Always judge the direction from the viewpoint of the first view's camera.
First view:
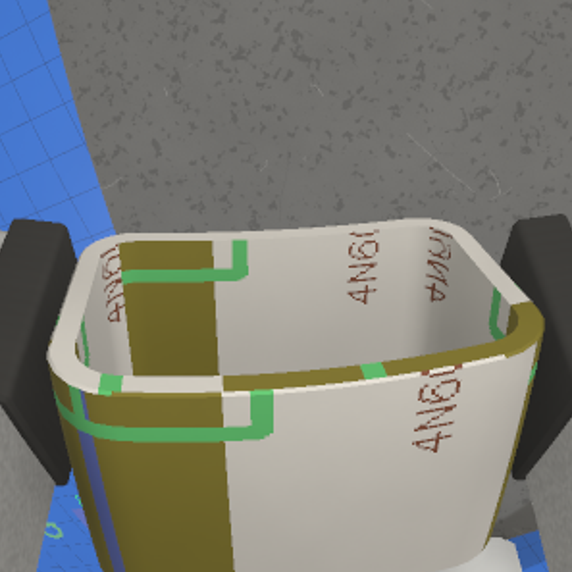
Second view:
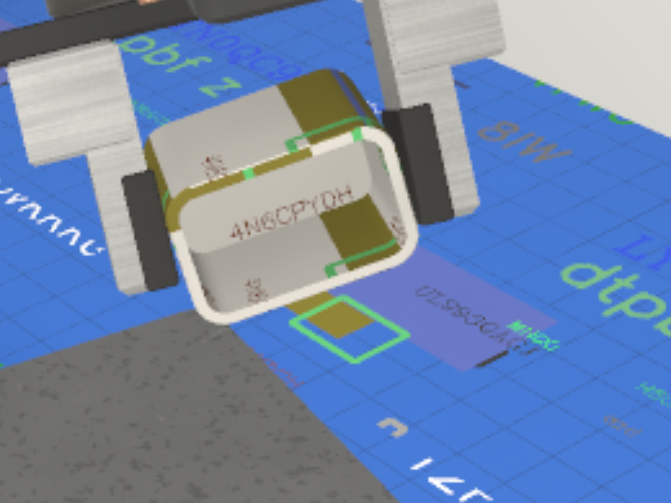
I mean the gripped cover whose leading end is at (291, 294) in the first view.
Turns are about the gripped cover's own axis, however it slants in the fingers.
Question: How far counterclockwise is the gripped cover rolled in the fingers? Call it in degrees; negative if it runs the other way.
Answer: 6

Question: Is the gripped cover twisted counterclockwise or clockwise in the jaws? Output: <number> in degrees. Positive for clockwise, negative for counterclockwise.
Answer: -6
